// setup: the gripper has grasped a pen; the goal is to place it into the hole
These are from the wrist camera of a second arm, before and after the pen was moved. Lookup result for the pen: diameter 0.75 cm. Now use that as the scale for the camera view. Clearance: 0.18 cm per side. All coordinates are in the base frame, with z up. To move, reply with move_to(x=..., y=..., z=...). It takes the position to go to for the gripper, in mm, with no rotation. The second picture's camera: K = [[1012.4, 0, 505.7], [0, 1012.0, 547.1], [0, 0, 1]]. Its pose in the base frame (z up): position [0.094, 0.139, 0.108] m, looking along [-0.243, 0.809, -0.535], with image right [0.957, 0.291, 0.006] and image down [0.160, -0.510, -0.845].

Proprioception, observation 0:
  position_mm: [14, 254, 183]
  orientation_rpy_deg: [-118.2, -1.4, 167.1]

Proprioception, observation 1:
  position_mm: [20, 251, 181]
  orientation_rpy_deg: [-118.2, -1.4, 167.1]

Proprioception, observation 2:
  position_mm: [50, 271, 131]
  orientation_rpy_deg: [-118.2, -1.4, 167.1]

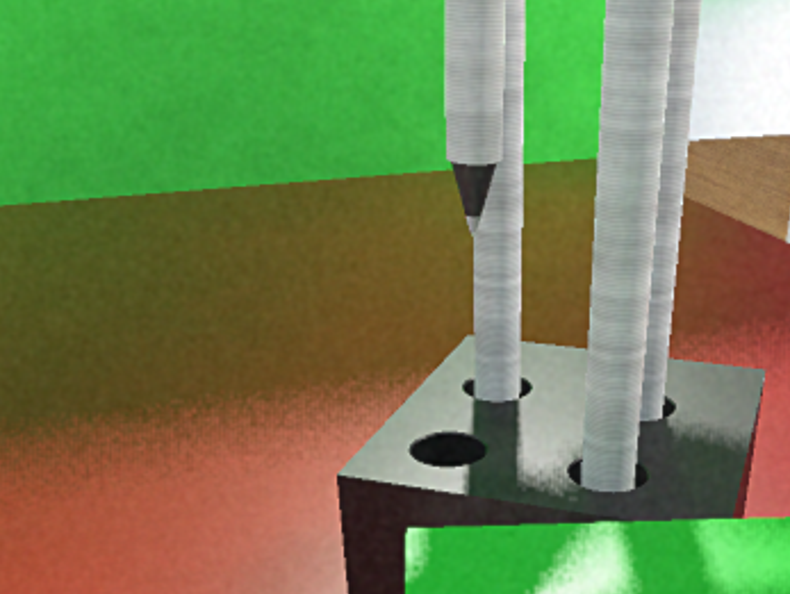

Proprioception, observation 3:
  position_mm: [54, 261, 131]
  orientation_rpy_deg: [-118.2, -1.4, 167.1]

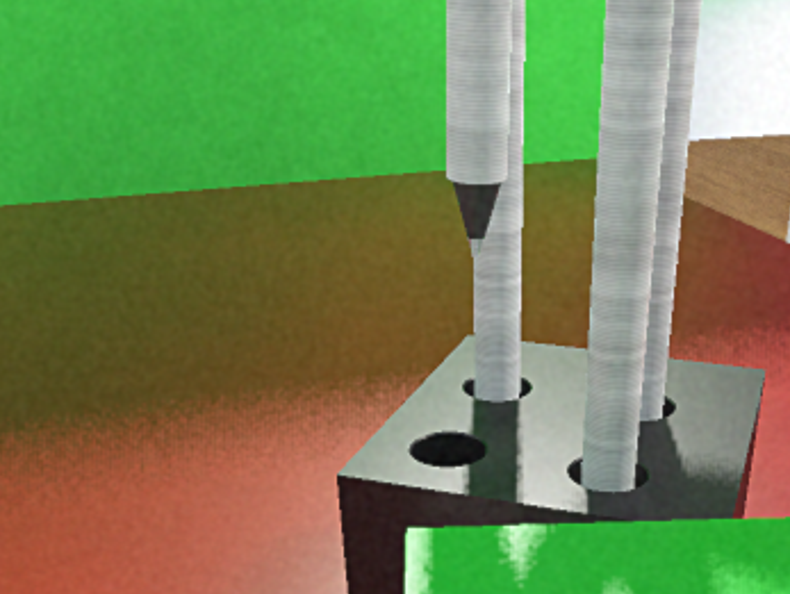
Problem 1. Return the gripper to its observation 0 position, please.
move_to(x=14, y=254, z=183)
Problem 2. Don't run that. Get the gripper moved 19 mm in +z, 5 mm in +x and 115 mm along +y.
move_to(x=59, y=376, z=150)
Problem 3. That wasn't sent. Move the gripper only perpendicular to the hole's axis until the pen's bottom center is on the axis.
move_to(x=49, y=263, z=131)
